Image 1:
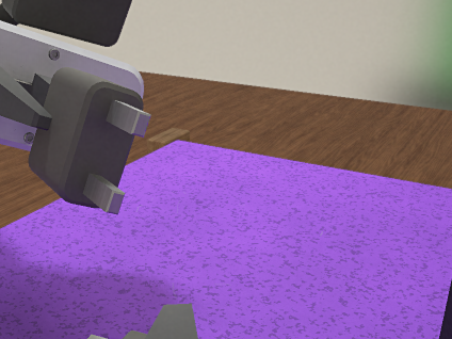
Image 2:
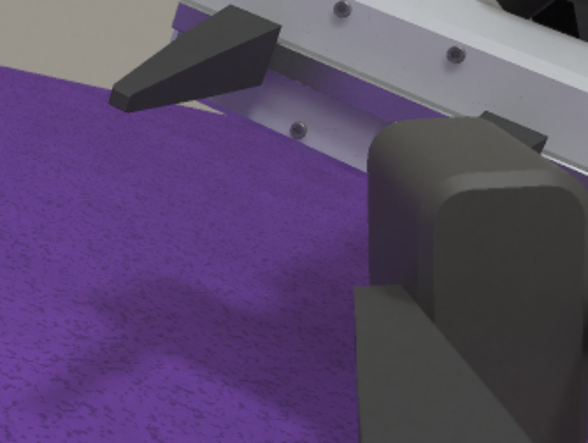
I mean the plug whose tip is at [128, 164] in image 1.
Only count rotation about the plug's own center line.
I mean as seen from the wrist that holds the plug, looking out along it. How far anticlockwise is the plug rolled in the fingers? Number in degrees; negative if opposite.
0
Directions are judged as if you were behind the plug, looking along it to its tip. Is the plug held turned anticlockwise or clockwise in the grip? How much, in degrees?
0°
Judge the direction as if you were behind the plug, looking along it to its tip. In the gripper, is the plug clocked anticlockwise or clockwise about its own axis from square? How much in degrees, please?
0°
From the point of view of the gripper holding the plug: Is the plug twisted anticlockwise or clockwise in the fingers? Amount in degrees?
0°
